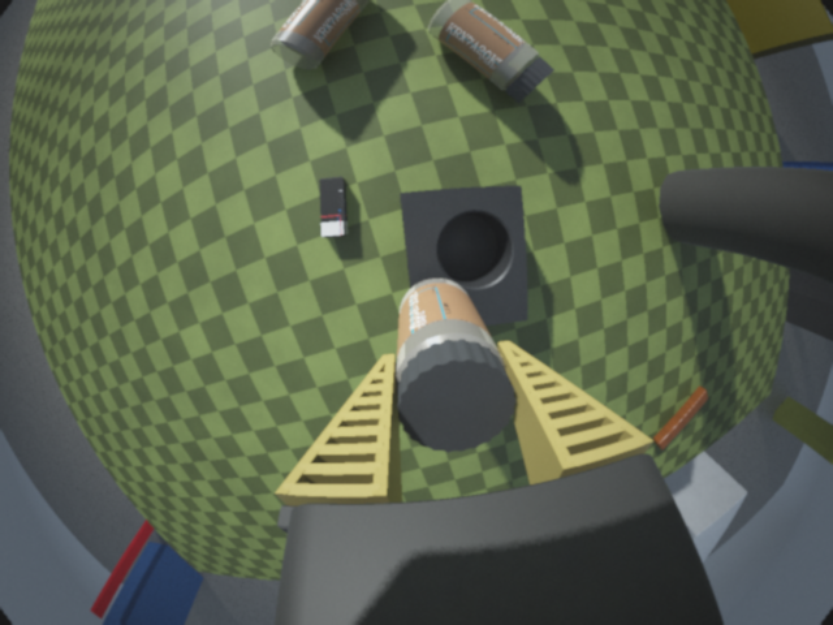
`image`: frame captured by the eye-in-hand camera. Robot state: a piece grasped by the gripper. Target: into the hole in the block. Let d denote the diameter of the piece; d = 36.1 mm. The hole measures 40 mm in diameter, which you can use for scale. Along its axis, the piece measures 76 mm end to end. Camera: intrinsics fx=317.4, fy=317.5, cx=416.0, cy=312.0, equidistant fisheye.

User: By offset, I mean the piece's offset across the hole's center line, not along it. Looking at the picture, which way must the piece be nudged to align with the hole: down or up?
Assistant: Up
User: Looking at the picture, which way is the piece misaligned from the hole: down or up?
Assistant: Down
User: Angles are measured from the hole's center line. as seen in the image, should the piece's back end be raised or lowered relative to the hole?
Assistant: it should be raised.
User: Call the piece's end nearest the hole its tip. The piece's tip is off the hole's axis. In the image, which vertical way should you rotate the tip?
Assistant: Down
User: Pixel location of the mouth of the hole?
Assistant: [476, 250]
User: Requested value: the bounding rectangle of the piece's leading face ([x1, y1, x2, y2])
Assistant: [403, 281, 467, 341]
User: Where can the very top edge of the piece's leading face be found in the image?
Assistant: [436, 281]
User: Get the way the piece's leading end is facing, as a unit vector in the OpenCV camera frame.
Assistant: [-0.03, -0.37, 0.93]
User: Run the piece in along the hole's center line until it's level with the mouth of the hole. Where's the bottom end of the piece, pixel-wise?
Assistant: [433, 306]
